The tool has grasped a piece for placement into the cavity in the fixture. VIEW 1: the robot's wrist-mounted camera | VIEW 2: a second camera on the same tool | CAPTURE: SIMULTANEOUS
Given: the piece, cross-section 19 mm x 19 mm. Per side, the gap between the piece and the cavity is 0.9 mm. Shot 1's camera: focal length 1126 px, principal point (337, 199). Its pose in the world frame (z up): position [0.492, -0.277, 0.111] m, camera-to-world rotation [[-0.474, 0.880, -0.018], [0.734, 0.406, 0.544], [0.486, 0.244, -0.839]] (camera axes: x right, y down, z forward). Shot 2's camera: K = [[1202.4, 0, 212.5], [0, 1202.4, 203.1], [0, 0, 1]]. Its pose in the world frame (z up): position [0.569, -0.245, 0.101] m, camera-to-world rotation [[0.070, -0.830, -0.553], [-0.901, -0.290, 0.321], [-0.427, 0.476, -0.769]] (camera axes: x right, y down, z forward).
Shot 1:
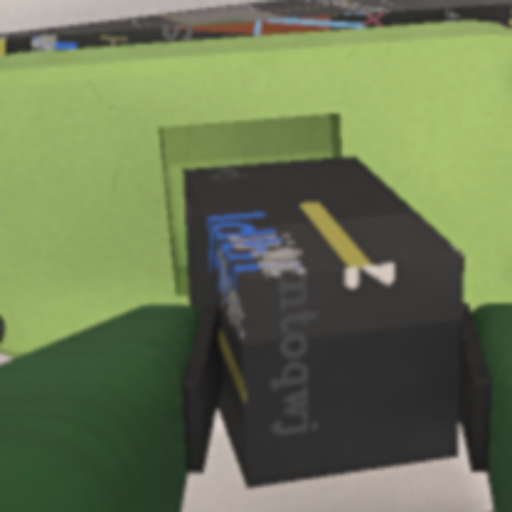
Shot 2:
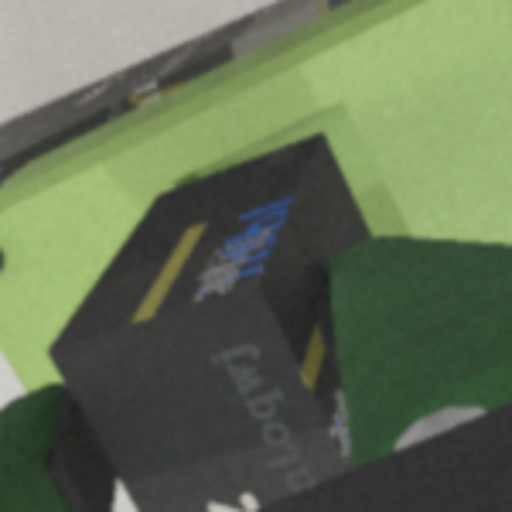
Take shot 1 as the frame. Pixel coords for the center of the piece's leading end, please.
(272, 245)
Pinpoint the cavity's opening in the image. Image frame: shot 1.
(256, 206)
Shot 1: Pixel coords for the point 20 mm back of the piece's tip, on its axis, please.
(317, 314)
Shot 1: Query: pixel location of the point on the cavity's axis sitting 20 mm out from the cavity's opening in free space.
(269, 266)
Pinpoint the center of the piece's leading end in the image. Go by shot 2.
(278, 242)
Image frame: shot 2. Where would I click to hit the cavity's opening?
(299, 222)
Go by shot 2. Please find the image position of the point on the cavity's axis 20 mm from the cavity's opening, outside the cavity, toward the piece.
(288, 299)
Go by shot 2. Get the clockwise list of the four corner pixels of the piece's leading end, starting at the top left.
(158, 193), (323, 130), (399, 293), (236, 344)
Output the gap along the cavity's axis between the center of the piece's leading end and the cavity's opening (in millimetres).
9 mm
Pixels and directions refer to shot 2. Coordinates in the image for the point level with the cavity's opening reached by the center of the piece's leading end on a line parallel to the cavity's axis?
(283, 212)
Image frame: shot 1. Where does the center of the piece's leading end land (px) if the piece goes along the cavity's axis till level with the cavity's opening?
(266, 220)
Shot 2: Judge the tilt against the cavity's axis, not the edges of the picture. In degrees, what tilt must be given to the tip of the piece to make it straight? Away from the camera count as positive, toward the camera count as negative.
+4.1°
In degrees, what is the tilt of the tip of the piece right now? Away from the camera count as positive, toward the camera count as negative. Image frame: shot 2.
-4.1°
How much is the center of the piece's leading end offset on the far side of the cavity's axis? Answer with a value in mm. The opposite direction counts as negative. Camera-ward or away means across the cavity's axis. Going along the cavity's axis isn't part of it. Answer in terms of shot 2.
-1
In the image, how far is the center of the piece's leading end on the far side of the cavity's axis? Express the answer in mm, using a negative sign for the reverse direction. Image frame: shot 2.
-1
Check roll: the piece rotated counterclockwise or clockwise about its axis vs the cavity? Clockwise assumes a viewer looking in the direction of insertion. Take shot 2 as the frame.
Clockwise
